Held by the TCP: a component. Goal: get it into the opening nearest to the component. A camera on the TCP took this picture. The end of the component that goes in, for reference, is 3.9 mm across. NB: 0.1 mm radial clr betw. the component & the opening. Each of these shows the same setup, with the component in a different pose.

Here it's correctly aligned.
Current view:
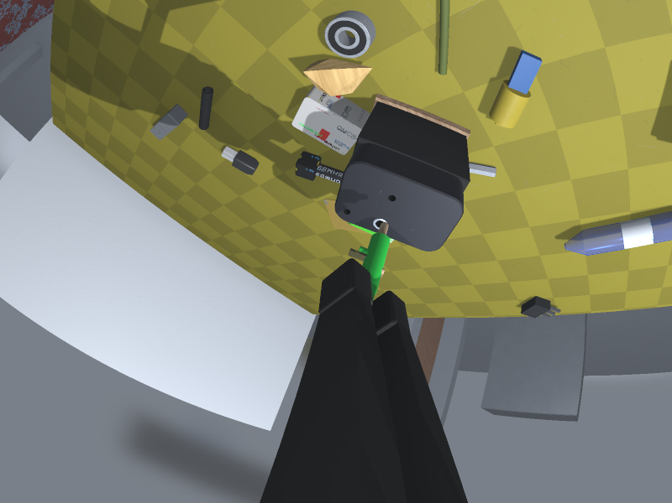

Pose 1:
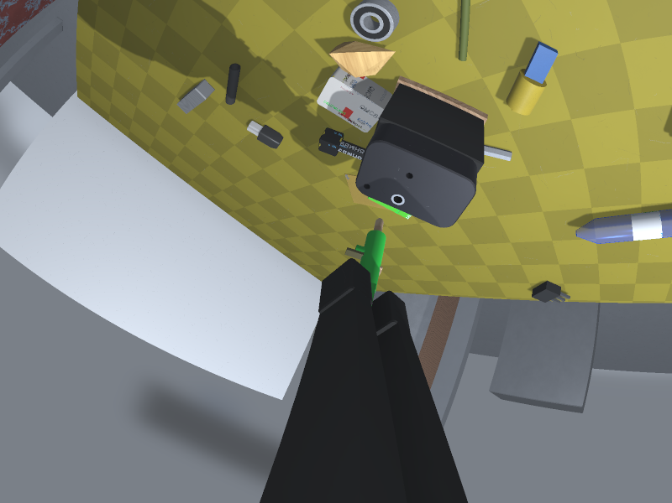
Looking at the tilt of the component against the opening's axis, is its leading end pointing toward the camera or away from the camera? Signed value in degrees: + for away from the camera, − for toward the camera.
3

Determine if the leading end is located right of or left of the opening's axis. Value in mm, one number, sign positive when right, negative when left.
-6.5
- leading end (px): (380, 220)
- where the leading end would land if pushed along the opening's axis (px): (398, 171)
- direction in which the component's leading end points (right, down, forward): [0.24, -0.74, 0.62]
